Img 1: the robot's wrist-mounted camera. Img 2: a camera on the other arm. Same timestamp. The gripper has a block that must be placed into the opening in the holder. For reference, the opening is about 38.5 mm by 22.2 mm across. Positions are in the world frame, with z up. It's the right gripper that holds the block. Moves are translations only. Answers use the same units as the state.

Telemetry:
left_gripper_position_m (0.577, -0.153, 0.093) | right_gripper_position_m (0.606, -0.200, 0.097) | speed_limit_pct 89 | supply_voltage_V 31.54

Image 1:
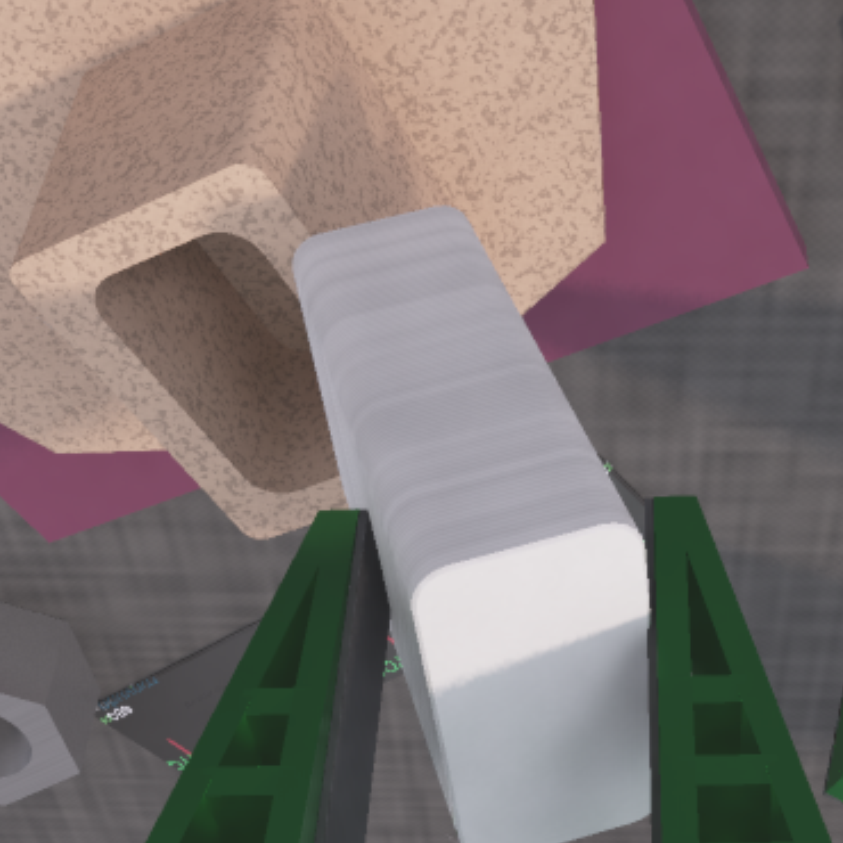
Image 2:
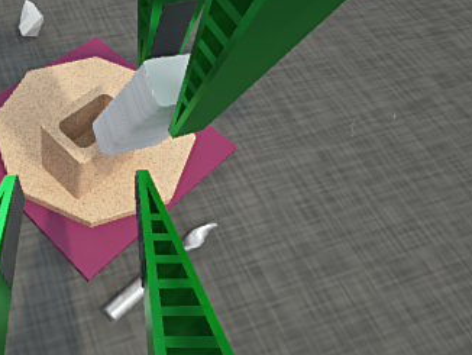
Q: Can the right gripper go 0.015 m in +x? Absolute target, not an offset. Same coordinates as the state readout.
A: (0.621, -0.200, 0.097)
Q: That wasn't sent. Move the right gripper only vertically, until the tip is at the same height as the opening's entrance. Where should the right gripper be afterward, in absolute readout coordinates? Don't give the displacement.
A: (0.606, -0.200, 0.088)
